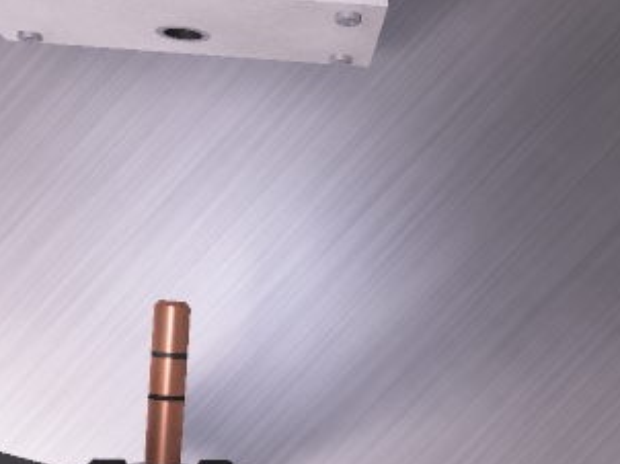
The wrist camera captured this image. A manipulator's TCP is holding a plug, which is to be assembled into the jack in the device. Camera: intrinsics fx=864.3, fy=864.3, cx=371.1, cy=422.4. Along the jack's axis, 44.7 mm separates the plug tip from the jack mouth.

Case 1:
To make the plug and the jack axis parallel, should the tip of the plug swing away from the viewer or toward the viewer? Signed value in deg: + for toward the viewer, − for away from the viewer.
+2

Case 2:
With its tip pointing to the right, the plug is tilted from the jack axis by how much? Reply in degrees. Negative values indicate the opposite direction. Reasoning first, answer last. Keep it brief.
Tip at (172,301)
20 mm back along its center line: (165,413)
If it were straight, that would be at (171,412)
The difference has a component of 5.6 px to the left
At about 5.71 px/mm, that's 5.6 / 5.71 = 1.0 mm
Its tail end leans asin(1.0 / 20) = 3° that way, so its tip points to the right
Final answer: +3
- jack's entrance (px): (183,33)
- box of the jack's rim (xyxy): [162, 28, 202, 39]
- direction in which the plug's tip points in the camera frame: [0.09, -0.99, -0.11]
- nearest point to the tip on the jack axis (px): (178,301)
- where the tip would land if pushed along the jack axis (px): (176,33)
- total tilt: 4 degrees
